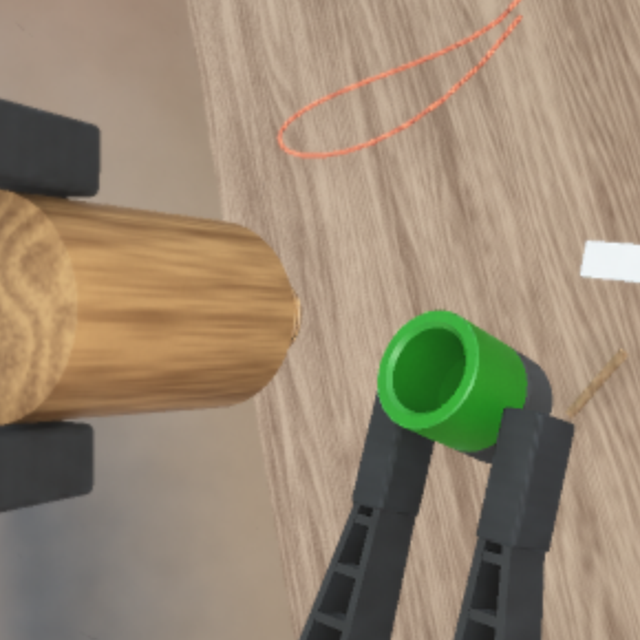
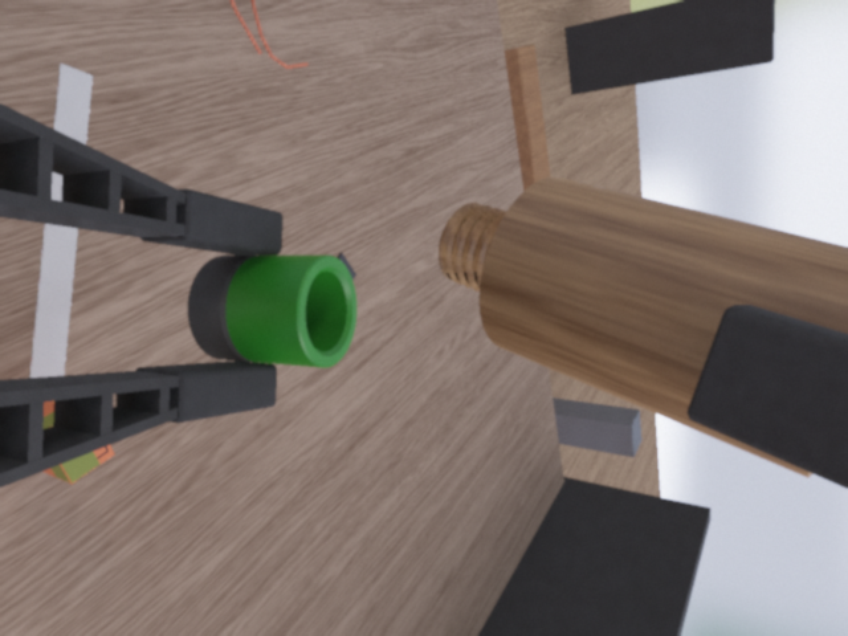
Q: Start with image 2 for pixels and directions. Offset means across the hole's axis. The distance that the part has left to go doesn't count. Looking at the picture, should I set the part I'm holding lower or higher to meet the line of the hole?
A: lower

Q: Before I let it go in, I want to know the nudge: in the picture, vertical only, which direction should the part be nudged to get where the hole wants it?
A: Down

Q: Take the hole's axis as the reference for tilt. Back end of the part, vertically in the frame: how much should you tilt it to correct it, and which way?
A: 16°, up

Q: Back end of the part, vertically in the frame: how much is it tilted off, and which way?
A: 16°, down

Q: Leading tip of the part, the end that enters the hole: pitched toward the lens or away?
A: Away

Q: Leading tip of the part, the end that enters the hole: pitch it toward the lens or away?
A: Toward the lens
